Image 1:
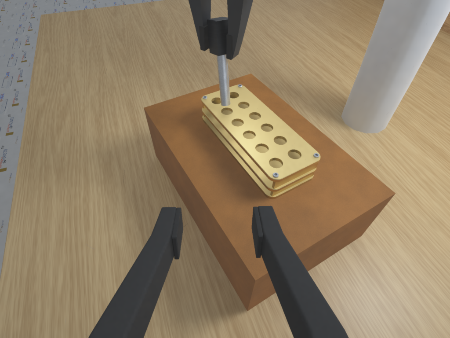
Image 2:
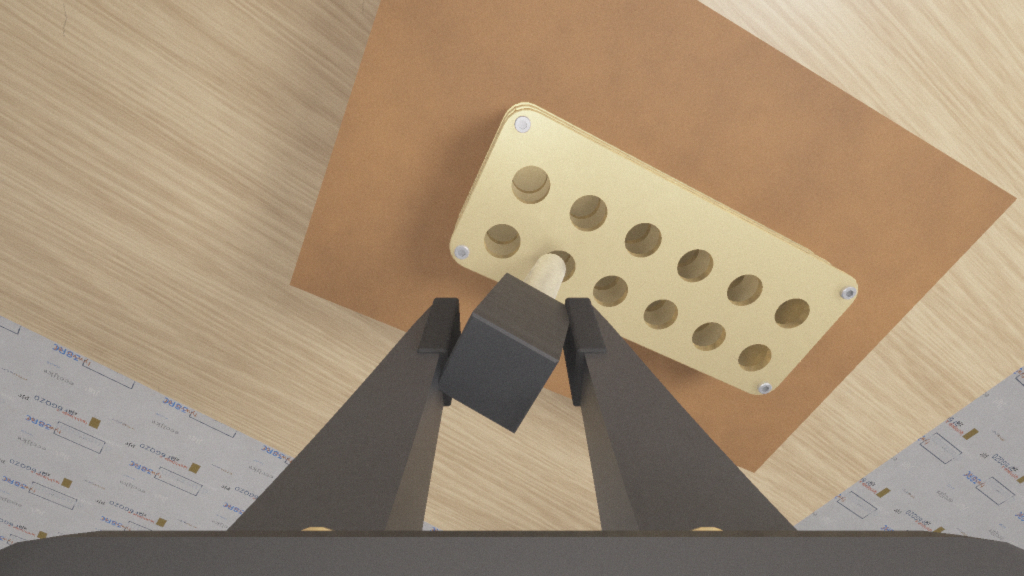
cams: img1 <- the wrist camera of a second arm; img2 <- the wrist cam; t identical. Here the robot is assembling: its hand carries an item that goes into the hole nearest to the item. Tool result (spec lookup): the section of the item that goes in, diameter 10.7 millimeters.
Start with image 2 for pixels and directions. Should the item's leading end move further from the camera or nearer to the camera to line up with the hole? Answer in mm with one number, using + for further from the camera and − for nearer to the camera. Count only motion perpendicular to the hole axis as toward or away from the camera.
2.8
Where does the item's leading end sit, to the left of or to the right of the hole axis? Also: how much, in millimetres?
2.6 mm left
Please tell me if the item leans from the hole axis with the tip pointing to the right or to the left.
right
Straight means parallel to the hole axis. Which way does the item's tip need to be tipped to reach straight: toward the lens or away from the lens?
Toward the lens, by 11°.
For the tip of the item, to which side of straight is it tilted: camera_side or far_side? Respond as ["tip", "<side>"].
["tip", "far_side"]
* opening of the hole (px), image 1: x=226, y=111
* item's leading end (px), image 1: x=225, y=104
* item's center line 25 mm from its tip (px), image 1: x=223, y=81
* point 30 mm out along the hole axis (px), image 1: x=227, y=87
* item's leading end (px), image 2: x=550, y=268
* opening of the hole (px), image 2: x=557, y=267
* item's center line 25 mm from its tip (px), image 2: x=539, y=288
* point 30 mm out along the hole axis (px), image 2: x=566, y=305
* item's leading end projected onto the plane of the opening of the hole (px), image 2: x=549, y=261
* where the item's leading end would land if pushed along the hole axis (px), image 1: x=225, y=109
